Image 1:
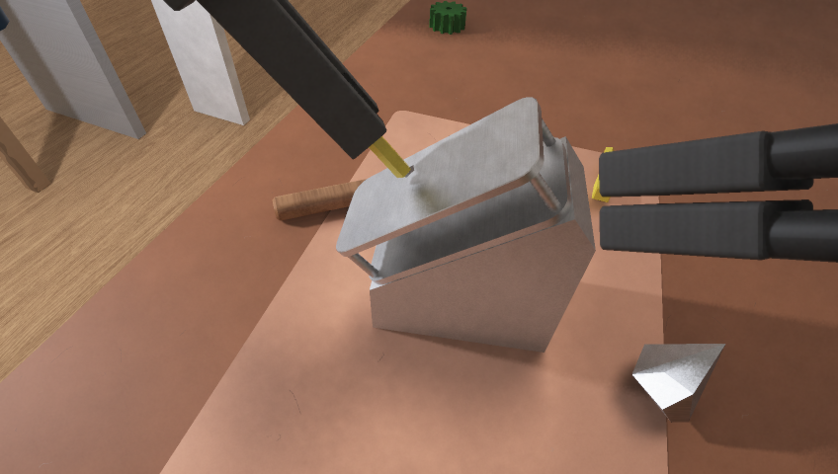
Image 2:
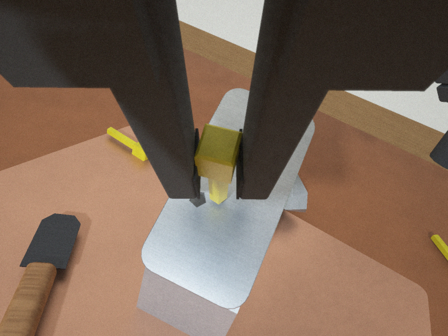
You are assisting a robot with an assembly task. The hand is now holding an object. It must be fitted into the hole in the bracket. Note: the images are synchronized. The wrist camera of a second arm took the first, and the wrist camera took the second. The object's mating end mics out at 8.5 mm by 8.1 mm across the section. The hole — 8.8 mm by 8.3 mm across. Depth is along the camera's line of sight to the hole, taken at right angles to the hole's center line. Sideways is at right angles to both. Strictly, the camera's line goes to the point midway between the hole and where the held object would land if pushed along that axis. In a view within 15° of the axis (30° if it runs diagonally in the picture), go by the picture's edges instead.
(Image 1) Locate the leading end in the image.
(404, 172)
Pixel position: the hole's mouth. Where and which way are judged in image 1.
(408, 171)
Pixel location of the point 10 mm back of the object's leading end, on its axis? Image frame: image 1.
(391, 158)
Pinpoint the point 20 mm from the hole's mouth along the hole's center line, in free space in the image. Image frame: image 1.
(383, 144)
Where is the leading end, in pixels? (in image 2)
(218, 195)
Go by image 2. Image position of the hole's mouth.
(198, 198)
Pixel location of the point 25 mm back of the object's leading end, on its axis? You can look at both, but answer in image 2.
(218, 179)
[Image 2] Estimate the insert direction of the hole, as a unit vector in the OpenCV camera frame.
[-0.01, 0.36, 0.93]
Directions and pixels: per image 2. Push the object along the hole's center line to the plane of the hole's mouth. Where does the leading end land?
(218, 199)
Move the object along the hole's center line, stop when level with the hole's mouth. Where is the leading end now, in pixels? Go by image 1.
(411, 180)
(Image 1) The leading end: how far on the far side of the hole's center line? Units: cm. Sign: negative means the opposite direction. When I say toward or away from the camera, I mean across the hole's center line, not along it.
-1.02
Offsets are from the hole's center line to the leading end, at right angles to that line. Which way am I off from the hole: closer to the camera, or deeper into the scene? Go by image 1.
Closer to the camera.
